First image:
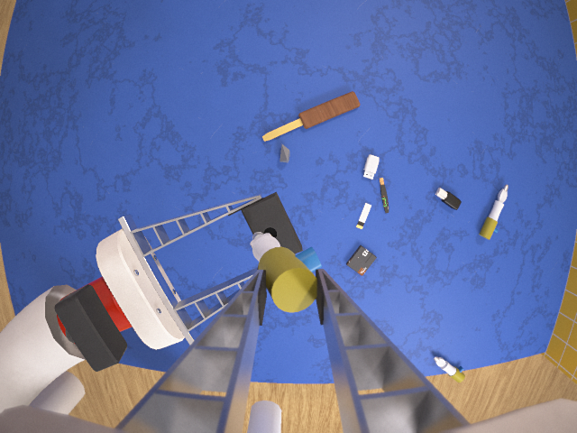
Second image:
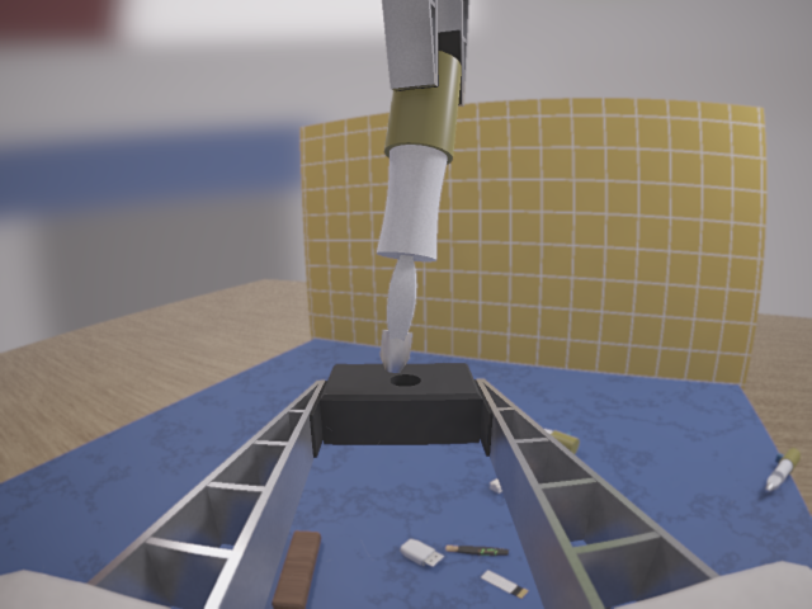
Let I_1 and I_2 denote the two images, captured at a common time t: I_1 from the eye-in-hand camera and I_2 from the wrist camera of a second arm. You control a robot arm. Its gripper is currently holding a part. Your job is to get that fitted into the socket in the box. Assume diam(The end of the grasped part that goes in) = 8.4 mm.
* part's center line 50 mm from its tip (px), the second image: (413, 197)
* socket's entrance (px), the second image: (405, 380)
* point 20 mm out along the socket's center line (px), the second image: (405, 316)
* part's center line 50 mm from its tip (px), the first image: (272, 258)

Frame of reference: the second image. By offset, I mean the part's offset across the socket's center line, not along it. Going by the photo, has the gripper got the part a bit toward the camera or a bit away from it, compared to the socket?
A bit toward the camera, 7.8 mm.

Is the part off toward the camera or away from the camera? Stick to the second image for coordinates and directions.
toward the camera
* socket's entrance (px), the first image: (270, 234)
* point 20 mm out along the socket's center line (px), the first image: (268, 241)
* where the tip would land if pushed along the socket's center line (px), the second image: (393, 390)
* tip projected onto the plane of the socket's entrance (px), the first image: (258, 234)

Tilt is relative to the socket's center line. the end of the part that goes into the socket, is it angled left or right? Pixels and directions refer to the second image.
left

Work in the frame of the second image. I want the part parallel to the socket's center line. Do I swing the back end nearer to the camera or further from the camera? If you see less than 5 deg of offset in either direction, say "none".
nearer
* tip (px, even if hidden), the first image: (257, 236)
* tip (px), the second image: (392, 371)

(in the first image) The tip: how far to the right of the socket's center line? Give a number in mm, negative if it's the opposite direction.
-8.6

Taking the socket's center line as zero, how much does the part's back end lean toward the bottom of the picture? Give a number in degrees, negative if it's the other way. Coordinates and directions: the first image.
0.8

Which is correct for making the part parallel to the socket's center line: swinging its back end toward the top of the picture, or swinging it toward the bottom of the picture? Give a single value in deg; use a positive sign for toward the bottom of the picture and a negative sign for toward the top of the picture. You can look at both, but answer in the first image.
-0.8
